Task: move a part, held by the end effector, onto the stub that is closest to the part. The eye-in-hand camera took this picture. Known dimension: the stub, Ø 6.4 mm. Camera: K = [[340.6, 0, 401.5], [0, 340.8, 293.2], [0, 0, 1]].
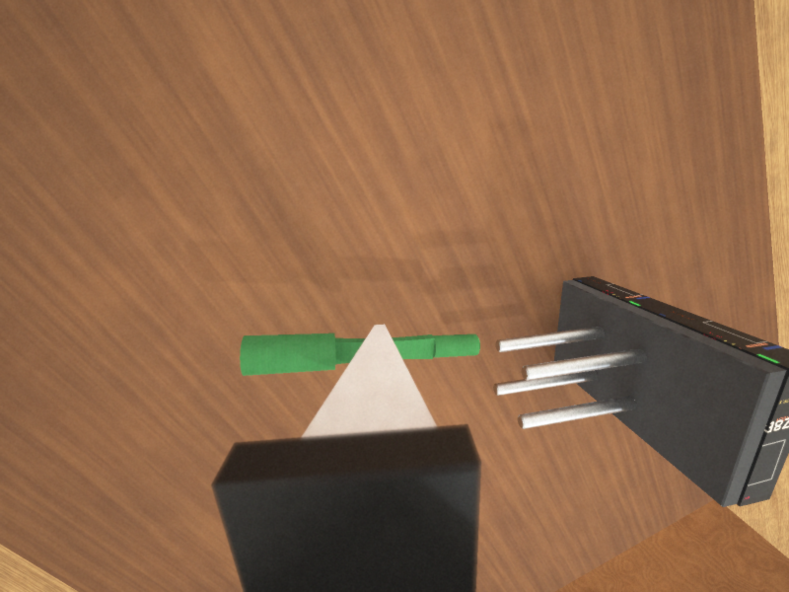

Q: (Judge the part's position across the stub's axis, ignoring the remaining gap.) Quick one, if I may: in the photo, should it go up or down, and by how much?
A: Down, 2.3 mm
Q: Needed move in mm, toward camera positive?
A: -2.3 mm
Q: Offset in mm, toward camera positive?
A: 2.3 mm
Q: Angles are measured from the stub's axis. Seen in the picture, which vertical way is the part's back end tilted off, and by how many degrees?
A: Up, 4°
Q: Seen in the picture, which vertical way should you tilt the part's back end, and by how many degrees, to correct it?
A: Down, 4°
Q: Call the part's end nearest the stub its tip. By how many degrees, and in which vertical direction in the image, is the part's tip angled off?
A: 4° down
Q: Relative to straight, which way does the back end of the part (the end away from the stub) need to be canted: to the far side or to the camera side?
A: Far side
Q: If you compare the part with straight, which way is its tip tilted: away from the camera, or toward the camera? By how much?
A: Away from the camera, 5 degrees
